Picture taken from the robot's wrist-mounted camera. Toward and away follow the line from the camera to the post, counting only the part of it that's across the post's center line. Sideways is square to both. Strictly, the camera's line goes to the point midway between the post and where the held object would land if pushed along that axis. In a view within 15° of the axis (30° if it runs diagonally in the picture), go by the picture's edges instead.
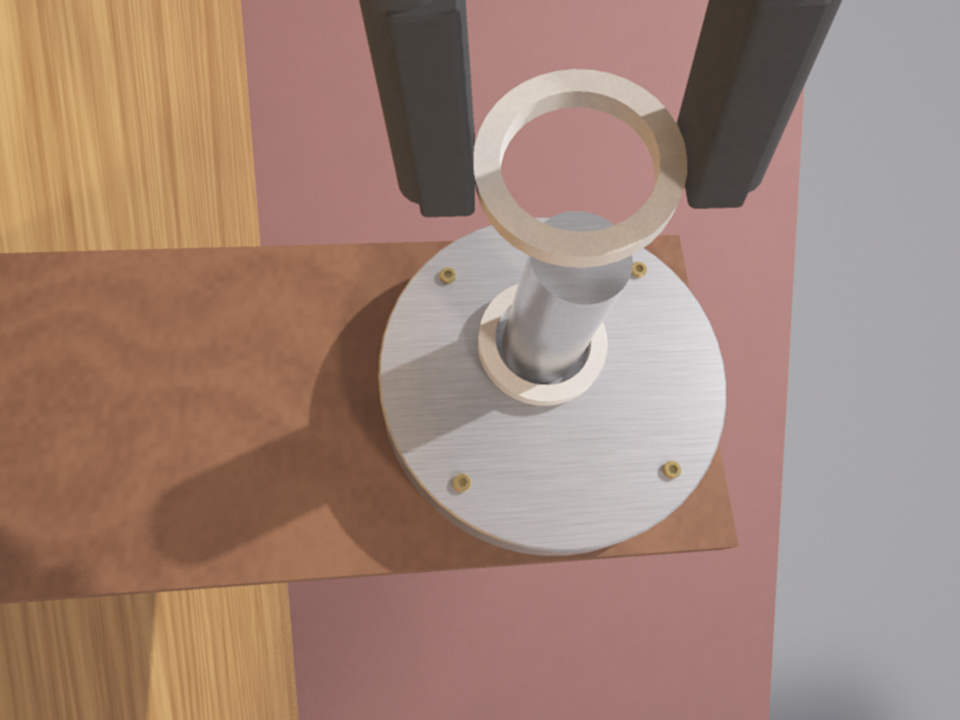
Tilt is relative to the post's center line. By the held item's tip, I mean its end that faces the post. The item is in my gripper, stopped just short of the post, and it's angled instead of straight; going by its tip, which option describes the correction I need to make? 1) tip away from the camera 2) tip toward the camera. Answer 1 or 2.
2

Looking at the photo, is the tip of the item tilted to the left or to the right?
To the right.

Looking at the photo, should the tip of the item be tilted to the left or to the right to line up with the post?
To the left.

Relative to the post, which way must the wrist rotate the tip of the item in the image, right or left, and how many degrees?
Left, 5 degrees

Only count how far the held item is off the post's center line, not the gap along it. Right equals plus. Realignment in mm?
6.7 mm

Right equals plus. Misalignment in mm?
-6.7 mm
